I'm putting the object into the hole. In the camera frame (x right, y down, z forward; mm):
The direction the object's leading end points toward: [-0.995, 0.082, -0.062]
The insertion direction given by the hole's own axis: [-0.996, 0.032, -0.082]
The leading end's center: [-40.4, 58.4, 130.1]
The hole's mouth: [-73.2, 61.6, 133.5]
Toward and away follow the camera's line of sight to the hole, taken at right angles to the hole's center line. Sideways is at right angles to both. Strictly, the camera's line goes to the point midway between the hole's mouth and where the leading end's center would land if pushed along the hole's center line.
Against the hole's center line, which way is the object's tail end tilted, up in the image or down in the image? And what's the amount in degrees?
Up, 2.2 deg

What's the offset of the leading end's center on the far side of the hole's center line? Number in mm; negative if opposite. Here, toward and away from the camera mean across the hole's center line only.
-6.4

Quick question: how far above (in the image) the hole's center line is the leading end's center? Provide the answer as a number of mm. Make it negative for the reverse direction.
-0.3

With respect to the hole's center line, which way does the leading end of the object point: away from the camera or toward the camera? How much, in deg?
Away, 2.2 deg
